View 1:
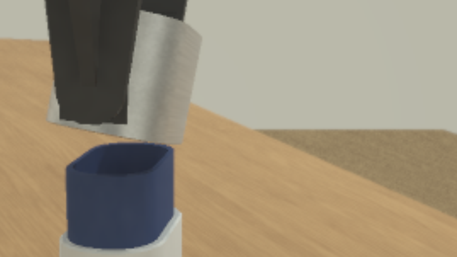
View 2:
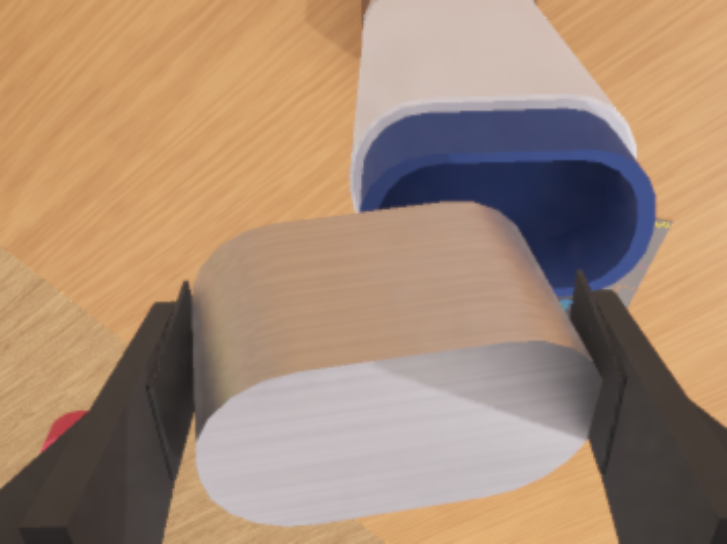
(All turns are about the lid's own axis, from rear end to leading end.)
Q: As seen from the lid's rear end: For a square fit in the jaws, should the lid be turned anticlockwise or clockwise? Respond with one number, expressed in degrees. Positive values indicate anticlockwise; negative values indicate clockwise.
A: 1
